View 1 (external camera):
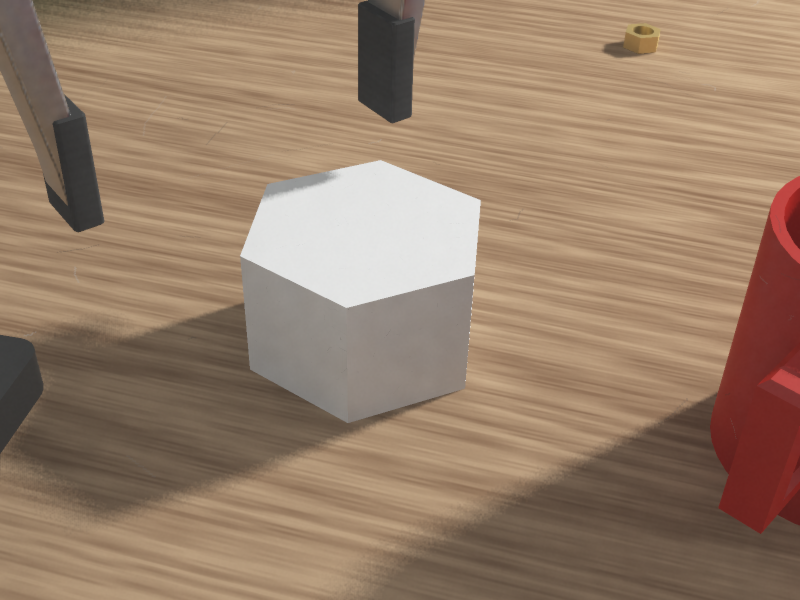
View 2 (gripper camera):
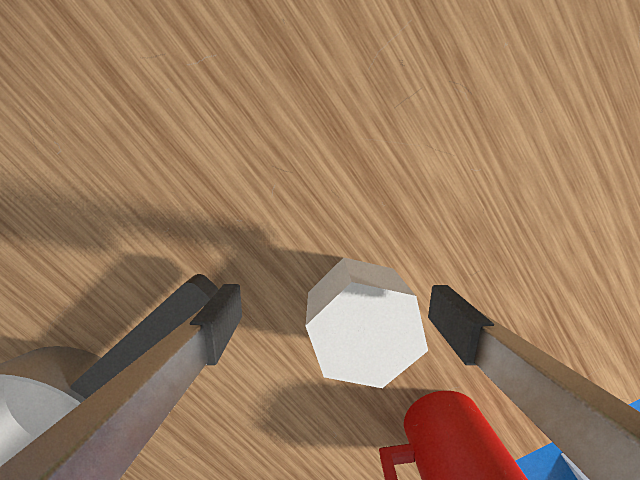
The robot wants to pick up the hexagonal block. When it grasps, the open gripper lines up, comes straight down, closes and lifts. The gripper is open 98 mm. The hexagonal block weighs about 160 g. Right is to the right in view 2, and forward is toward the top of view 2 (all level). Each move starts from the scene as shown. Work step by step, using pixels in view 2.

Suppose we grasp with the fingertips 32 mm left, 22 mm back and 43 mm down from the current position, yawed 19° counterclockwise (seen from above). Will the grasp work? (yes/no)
Open fingertips: (223, 319) and (352, 278)
Their height above the table: 17 mm
Way in: a finger hits the hexagonal block at (356, 283).
Answer: no

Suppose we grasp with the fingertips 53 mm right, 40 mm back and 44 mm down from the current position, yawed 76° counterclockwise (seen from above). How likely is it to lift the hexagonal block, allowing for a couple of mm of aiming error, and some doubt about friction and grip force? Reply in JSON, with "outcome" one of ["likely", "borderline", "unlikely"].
Open fingertips: (381, 374) and (425, 259)
Their height above the table: 16 mm
Way in: clear.
The fingers overlap it by 28 mm from their tips.
They meet a corner or a slope.
That's too steep for friction to hold.
Answer: {"outcome": "unlikely"}

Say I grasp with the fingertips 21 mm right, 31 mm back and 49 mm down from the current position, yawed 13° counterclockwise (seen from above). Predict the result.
Open fingertips: (294, 319) and (423, 293)
Their height above the table: 11 mm
Way in: clear.
The fingers overlap it by 33 mm from their tips.
Width at the pads: 68 mm
Once gripped, the pads press on it head-on.
Weight: about 160 g
Center of mass: (361, 318), 3 mm horizontally from the middle of where it's gripped
The pads can hold that.
Answer: It's held firmly, and lifts cleanly.

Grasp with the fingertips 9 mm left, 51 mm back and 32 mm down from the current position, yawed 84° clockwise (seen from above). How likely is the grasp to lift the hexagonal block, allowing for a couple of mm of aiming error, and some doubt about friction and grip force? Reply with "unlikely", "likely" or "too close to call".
Open fingertips: (311, 280) and (324, 401)
Their height above the table: 28 mm
Way in: clear.
The fingers overlap it by 16 mm from their tips.
They meet a corner or a slope.
That's too steep for friction to hold.
Answer: unlikely

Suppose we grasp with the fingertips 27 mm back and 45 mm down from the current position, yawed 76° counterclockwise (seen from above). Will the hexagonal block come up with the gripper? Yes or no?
Open fingertips: (313, 359) and (349, 241)
Their height above the table: 15 mm
Way in: clear.
The fingers overlap it by 30 mm from their tips.
Width at the pads: 68 mm
Once gripped, the pads press on it head-on.
Weight: about 160 g
Center of mass: (361, 318), 23 mm horizontally from the middle of where it's gripped
The pads can hold that.
Answer: Yes
